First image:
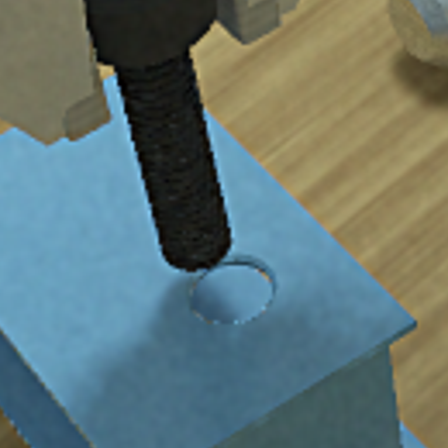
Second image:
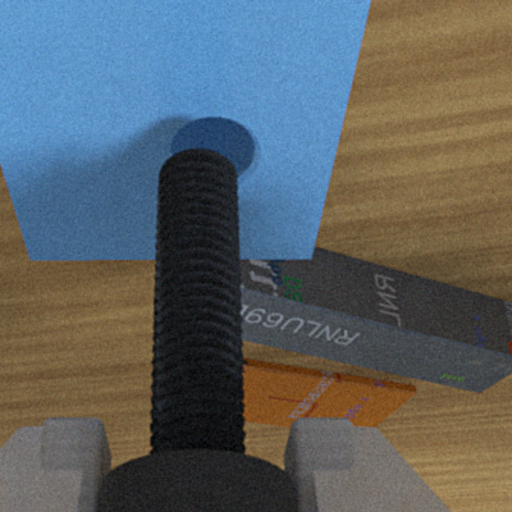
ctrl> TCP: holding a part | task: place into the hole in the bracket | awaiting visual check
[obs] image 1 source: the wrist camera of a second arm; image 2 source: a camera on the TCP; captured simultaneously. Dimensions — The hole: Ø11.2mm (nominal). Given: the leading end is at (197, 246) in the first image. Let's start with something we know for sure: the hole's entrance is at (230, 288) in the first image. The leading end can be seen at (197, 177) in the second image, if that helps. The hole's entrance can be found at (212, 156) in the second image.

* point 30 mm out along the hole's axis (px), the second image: (218, 352)
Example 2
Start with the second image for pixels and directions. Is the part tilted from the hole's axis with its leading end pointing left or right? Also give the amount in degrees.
1° right
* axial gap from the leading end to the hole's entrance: 7 mm
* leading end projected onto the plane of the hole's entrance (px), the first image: (204, 281)
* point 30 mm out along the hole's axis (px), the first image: (199, 132)
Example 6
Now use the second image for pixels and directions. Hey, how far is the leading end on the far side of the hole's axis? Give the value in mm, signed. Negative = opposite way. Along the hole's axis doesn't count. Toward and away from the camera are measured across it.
-3
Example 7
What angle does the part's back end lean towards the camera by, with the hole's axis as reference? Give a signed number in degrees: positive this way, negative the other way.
1
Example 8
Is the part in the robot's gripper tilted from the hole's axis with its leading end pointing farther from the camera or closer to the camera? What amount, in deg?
1° farther
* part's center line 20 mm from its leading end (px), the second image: (197, 311)
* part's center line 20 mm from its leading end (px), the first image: (171, 140)
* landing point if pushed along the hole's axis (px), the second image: (196, 135)
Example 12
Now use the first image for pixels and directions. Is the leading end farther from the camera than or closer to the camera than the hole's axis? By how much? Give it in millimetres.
2 mm farther
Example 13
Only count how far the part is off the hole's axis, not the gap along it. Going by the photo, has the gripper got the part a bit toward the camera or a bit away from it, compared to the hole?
A bit away from the camera, 2 mm.
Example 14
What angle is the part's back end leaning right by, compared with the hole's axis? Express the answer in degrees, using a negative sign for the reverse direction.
-1
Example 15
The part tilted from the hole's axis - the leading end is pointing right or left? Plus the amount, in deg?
1° right
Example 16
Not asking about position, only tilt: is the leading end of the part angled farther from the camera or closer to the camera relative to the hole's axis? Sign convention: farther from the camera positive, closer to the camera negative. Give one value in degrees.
-1
